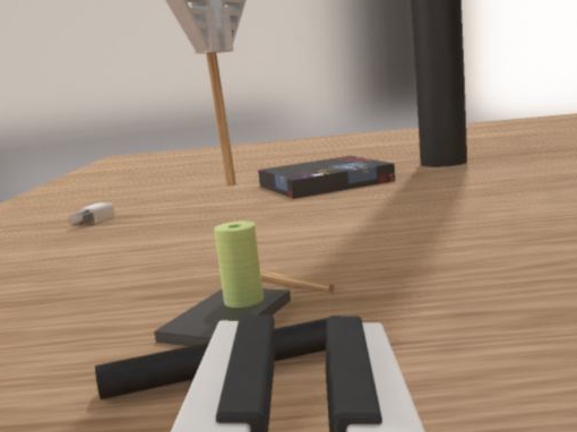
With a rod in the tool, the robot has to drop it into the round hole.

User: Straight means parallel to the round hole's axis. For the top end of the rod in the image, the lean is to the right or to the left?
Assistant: left
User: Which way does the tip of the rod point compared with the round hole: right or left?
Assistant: Right
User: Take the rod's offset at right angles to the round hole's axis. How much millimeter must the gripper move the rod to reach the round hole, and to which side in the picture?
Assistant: 0.8 mm to the left
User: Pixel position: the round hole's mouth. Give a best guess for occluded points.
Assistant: (234, 226)
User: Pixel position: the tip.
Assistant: (231, 185)
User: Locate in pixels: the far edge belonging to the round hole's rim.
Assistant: (234, 224)
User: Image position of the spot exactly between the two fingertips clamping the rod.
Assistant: (214, 52)
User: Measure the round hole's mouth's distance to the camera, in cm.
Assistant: 27.4 cm
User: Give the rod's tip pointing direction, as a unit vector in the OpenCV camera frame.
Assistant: [0.12, 0.96, 0.24]
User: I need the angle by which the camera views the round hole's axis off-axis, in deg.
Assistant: 77.1°
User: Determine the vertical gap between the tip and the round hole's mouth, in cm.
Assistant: 1.74 cm
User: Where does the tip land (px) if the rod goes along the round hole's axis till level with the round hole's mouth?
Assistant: (236, 225)
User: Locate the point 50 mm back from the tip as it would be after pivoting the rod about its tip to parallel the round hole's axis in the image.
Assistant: (216, 63)
